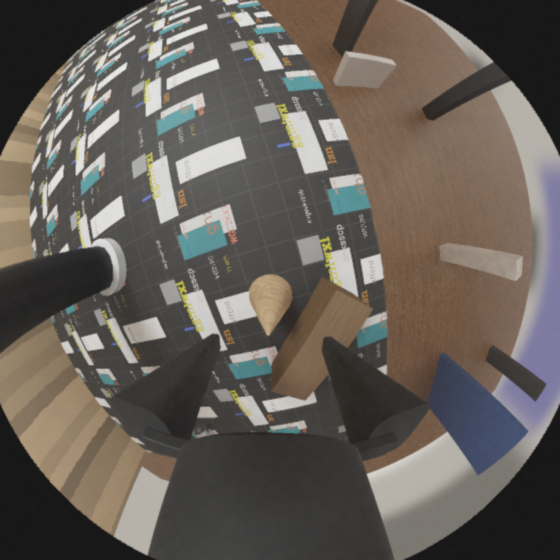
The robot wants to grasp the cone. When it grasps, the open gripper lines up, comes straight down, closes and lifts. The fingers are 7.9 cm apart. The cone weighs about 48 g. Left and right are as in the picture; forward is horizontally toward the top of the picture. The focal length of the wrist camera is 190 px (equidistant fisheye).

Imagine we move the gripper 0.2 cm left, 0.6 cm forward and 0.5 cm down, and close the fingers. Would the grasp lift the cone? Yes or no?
No

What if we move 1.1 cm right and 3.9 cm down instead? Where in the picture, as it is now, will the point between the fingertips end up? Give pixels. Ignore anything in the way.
(283, 322)

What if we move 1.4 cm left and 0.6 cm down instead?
(253, 340)

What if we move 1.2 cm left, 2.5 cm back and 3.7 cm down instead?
(260, 345)

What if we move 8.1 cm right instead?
(370, 337)
